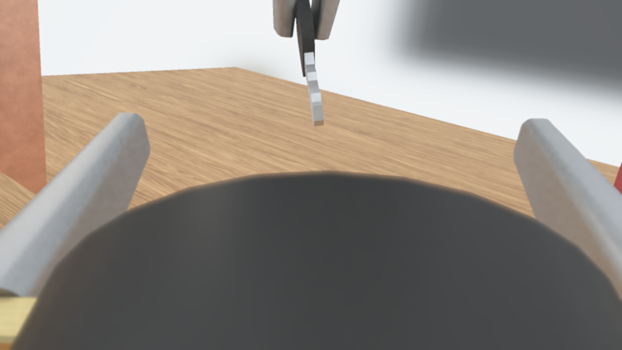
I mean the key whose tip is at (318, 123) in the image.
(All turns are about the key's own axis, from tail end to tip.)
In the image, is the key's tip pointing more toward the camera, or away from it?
Toward
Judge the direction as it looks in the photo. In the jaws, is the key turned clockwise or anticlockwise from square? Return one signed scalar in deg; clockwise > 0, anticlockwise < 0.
-13.6
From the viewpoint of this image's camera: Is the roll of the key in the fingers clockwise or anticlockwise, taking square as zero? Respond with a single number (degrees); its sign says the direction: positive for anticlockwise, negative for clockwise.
+13.6
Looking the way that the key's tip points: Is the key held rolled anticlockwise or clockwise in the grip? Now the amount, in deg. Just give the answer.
Clockwise, 13.6 degrees
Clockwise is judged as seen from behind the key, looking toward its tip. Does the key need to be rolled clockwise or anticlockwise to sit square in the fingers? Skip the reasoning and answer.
Anticlockwise
